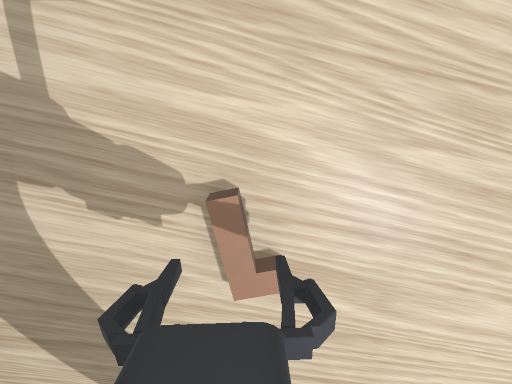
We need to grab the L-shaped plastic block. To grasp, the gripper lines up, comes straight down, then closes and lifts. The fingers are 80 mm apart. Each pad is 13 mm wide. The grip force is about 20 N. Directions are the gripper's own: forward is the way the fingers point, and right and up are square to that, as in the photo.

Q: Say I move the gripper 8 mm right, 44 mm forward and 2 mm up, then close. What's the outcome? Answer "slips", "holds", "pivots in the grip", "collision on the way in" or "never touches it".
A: holds
